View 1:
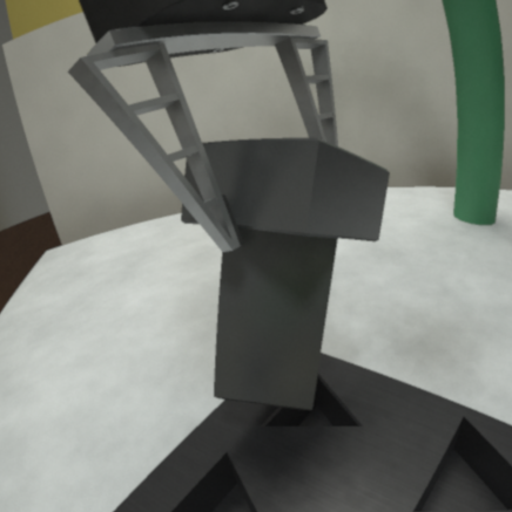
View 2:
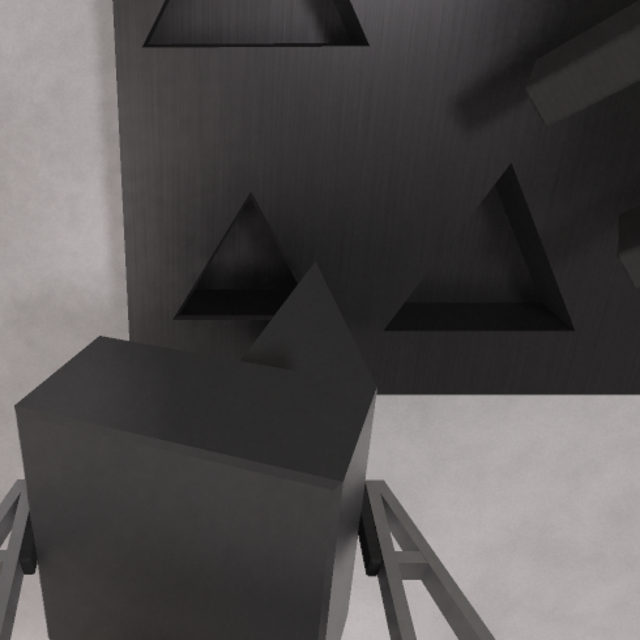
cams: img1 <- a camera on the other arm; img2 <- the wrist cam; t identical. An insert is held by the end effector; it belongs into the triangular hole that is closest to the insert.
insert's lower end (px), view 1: (265, 394)
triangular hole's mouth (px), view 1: (312, 405)
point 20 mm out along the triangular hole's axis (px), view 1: (310, 371)
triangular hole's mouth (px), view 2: (248, 279)
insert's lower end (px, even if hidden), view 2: (310, 337)
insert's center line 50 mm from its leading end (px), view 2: (255, 429)
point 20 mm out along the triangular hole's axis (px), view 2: (252, 305)
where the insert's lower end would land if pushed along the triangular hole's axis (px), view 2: (303, 315)
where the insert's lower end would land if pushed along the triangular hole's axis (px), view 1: (270, 419)
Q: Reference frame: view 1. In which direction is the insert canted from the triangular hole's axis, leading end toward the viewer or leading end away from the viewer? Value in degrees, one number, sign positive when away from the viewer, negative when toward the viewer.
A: -18
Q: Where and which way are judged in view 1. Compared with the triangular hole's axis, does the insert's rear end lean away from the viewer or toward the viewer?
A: away
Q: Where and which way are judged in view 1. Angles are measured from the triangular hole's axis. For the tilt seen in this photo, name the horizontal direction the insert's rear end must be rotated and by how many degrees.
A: Left, 13°
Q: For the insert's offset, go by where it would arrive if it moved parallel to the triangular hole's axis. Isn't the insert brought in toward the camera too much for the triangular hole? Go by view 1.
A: Yes
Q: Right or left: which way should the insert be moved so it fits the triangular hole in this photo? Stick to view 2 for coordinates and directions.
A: left
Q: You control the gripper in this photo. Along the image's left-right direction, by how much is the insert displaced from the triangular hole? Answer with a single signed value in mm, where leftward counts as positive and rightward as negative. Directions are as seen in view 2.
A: -12.8 mm
